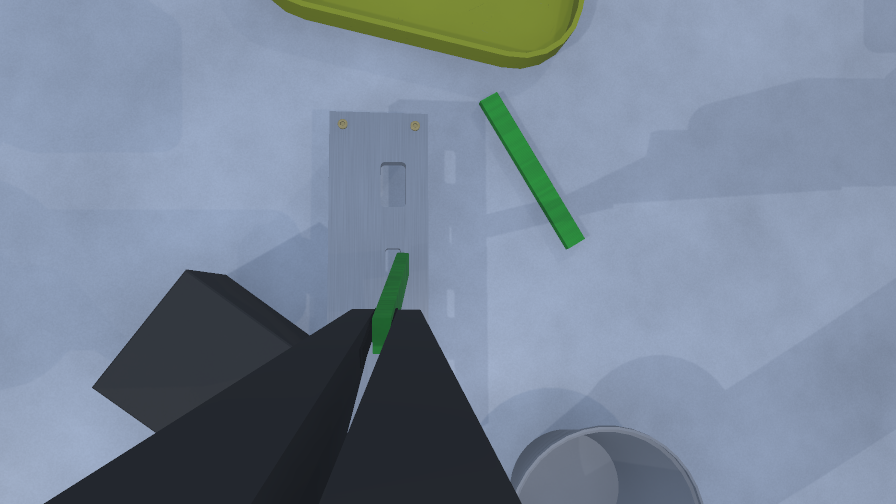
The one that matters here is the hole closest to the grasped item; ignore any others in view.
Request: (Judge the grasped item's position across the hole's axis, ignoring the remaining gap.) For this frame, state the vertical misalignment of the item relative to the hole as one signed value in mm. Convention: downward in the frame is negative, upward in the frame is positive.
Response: -1.5 mm
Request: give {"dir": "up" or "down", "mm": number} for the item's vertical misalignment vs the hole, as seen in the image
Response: {"dir": "down", "mm": 1.5}
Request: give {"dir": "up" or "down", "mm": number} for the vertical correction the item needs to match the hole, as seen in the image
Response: {"dir": "up", "mm": 1.5}
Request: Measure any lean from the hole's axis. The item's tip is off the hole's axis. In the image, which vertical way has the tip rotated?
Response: Up
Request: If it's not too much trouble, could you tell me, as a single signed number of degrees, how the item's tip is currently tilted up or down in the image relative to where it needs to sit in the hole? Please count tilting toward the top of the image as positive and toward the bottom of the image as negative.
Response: +16°
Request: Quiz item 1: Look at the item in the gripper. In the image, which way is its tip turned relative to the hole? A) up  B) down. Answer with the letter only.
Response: A
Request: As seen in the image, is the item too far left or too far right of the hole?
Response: Too far right
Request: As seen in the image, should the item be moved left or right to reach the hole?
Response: Left
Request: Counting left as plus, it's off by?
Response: -3.7 mm
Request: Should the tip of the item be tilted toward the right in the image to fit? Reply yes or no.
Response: no
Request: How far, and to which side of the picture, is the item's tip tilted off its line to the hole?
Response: 5° to the right
